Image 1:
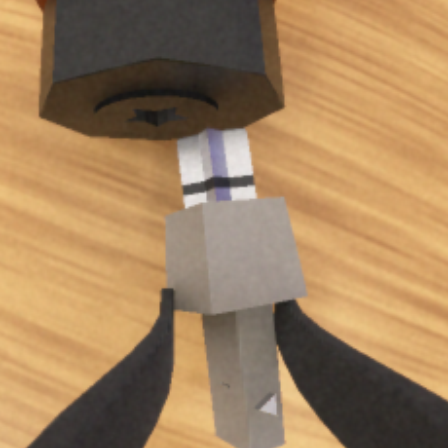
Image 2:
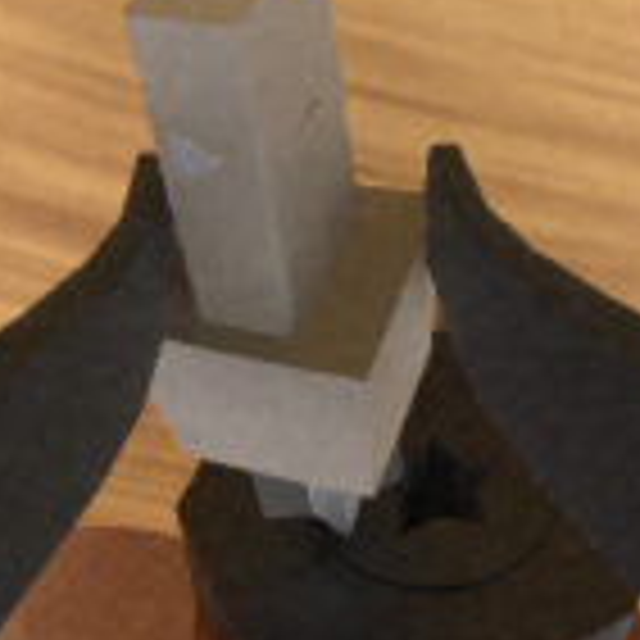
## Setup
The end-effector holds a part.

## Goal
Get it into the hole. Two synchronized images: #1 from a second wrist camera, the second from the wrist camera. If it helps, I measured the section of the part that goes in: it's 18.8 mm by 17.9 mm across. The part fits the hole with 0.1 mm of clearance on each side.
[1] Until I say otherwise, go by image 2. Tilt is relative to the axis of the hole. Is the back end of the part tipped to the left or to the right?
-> left

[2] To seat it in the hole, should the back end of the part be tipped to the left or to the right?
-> right

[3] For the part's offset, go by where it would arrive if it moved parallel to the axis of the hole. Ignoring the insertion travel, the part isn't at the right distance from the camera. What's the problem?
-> It's too close to the camera.

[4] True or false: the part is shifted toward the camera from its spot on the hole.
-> True

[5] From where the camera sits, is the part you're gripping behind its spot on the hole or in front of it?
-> In front

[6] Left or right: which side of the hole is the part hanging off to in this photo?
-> left

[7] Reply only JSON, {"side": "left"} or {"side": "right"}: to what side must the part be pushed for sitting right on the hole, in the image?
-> {"side": "right"}

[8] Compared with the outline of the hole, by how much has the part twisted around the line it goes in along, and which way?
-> Clockwise, 22°.

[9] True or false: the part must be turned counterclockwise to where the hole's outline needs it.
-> True

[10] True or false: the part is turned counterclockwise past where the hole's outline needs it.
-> False
